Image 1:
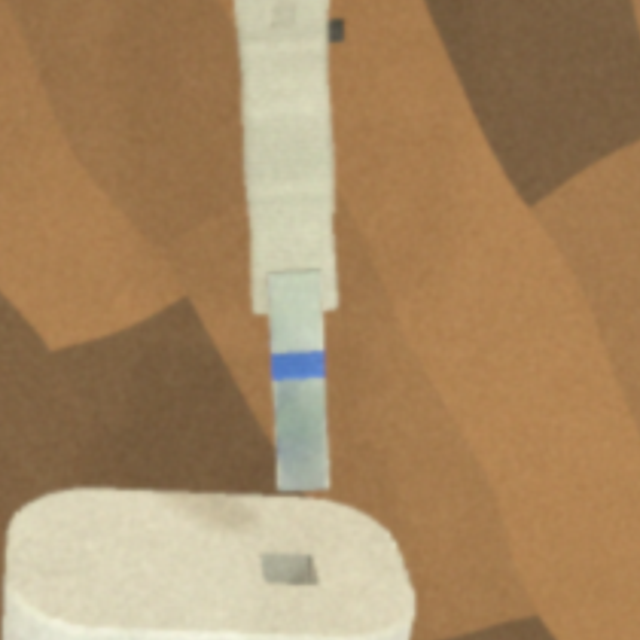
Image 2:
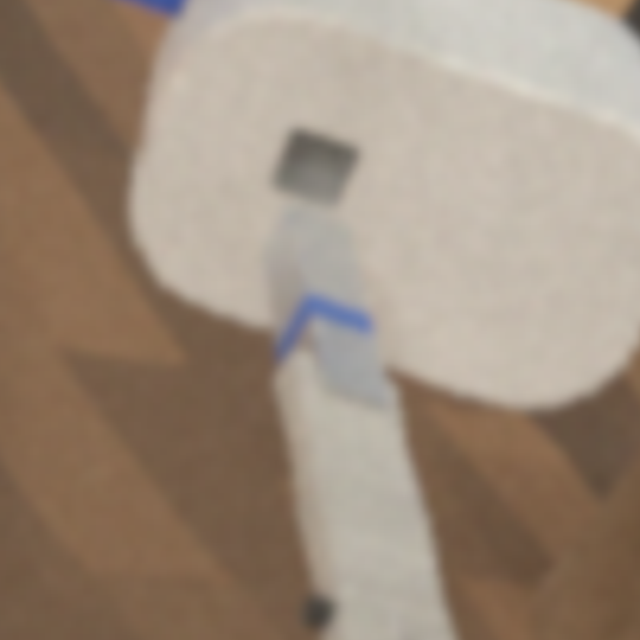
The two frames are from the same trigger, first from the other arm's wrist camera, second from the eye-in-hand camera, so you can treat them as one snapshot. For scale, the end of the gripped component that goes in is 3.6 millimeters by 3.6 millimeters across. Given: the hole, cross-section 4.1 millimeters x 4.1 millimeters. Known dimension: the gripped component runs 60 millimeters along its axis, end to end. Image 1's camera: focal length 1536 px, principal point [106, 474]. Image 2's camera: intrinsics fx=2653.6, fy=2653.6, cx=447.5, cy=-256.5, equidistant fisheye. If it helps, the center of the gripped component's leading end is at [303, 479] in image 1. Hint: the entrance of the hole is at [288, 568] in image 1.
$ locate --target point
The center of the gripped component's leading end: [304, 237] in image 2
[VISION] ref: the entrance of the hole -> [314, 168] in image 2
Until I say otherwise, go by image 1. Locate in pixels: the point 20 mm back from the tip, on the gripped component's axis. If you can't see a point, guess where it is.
[290, 212]
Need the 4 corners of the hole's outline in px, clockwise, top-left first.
[258, 552], [312, 554], [320, 585], [264, 583]
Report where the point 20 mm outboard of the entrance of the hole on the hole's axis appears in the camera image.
[326, 323]
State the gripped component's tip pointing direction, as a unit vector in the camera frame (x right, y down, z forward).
[0.10, 0.88, 0.46]
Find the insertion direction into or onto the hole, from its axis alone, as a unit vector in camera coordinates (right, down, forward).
[-0.06, 0.86, 0.51]
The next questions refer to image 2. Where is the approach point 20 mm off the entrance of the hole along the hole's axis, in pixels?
[308, 341]
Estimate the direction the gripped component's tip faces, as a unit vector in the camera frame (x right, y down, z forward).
[-0.16, -0.37, 0.92]
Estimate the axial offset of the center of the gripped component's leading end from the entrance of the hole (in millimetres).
7.3
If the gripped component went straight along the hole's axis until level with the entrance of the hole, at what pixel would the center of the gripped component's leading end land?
[306, 178]
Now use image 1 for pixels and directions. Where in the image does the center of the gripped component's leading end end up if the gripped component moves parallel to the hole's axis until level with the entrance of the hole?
[290, 563]
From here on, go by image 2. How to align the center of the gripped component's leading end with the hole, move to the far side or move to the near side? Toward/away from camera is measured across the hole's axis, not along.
near side
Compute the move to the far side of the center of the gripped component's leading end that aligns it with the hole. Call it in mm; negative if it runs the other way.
-0.7
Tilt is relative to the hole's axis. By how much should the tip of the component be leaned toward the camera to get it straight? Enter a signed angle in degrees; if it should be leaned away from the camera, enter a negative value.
-6.4°
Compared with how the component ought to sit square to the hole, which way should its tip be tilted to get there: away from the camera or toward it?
Away from the camera
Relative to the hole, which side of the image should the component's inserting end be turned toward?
Right
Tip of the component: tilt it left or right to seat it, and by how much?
Right by 7.7°
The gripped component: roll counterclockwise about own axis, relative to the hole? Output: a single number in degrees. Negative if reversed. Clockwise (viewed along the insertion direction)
-5.8
